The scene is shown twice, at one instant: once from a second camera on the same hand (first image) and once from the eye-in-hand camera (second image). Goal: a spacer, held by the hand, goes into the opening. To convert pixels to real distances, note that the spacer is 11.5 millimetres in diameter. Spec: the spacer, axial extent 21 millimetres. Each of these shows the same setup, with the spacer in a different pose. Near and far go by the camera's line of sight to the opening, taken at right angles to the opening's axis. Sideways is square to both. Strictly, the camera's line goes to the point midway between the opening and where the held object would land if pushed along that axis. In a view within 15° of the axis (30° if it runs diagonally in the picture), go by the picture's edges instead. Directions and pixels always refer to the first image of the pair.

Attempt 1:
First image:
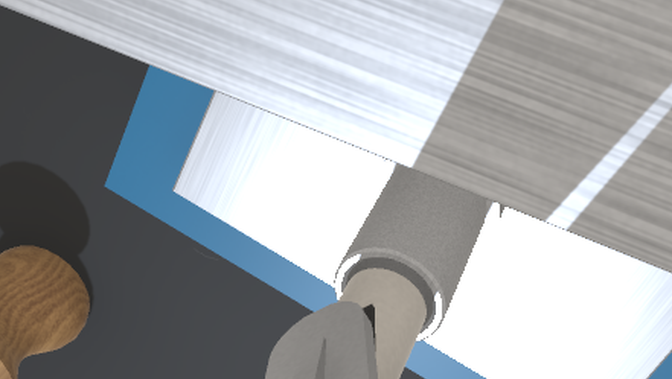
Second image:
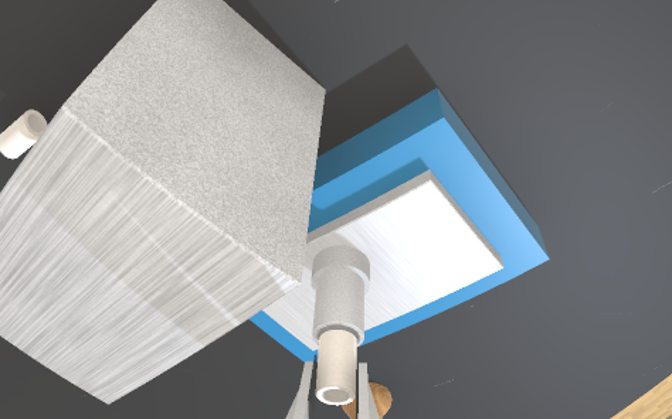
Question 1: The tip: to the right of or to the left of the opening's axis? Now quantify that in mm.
0.0 mm

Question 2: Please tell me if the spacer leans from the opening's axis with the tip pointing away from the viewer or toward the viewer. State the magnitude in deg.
0°

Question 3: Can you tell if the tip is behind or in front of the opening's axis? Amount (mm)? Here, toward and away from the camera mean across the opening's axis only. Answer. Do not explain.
0.0 mm

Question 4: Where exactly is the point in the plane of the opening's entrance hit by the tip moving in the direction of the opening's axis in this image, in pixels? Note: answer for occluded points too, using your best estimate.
(388, 298)

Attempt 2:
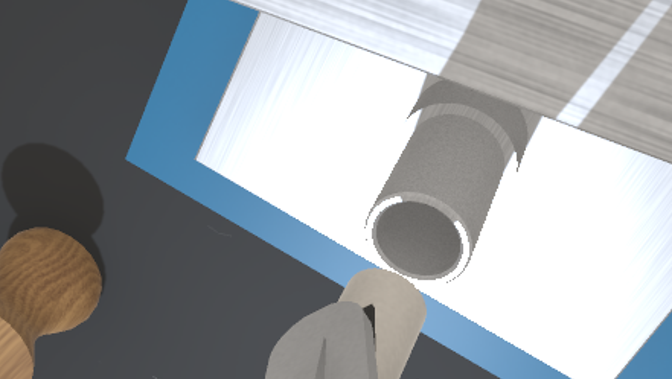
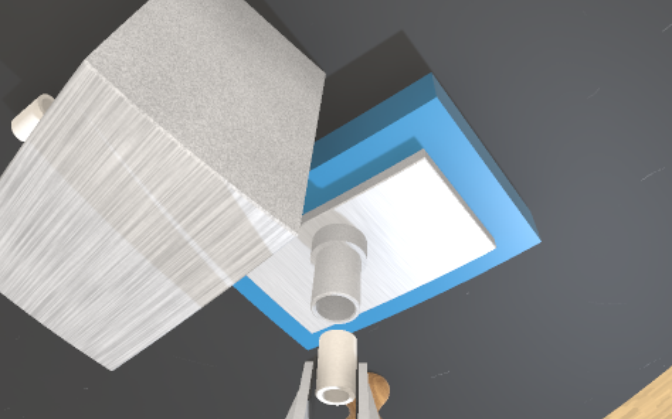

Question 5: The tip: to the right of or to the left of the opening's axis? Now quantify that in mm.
0.3 mm left

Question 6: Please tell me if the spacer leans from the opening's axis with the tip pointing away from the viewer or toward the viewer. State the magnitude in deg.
2° toward

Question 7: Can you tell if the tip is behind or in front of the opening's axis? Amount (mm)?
2.4 mm behind

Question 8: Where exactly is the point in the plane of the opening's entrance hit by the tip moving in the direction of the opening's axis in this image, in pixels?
(409, 252)

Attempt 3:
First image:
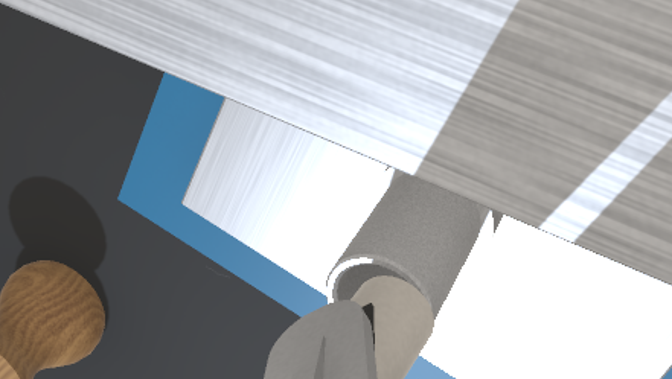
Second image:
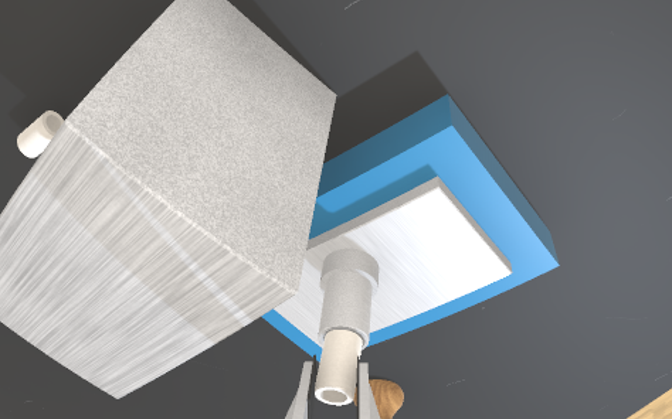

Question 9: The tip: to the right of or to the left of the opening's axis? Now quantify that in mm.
2.6 mm right

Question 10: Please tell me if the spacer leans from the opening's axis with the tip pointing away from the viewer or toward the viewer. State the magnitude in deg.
1° away

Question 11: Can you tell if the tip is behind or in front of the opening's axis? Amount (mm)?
2.8 mm in front

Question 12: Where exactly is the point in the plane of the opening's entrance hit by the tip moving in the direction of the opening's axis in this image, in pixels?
(401, 301)
